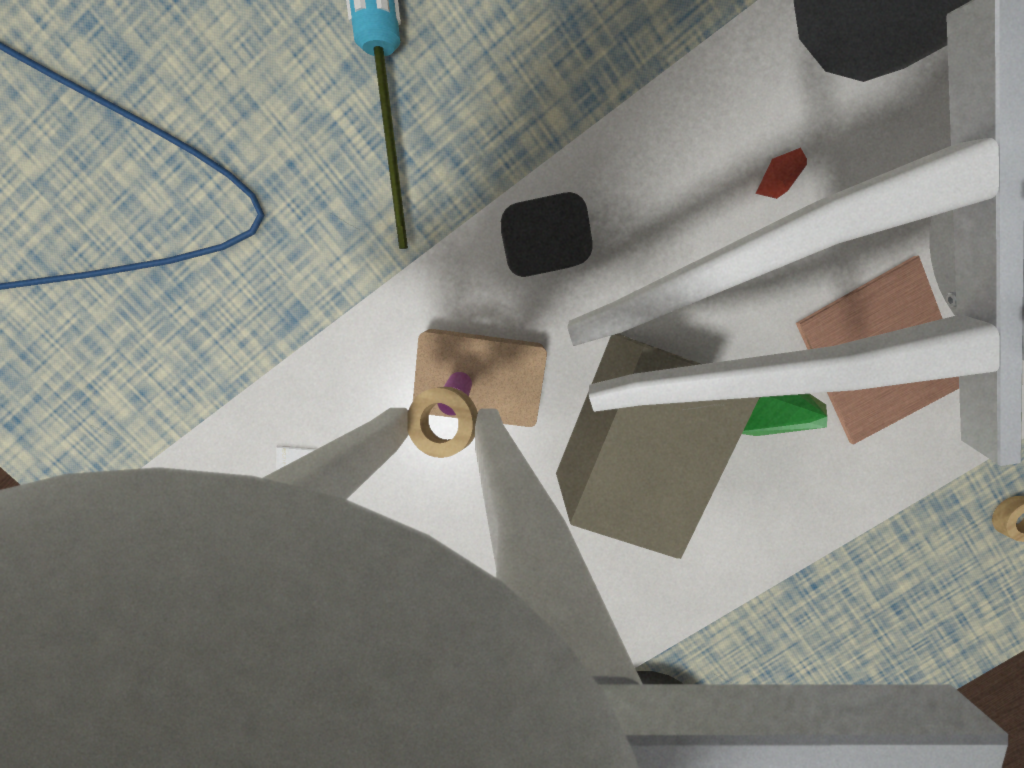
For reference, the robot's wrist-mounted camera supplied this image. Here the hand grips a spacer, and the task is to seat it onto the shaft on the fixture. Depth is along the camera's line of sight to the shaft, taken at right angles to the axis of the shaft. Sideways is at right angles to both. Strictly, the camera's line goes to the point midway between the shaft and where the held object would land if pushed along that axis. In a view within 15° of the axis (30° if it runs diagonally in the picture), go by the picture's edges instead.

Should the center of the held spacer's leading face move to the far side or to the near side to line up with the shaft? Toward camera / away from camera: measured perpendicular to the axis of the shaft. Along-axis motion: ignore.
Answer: Near side
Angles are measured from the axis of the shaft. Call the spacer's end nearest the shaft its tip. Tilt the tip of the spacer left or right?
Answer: Left
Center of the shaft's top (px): (451, 401)
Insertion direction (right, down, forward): [-0.02, -0.21, 0.98]
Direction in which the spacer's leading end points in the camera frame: [0.22, -0.06, 0.97]
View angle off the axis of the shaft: 16.1°
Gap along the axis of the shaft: 19.8 mm
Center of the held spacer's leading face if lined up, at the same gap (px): (445, 415)
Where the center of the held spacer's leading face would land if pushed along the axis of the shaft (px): (452, 406)
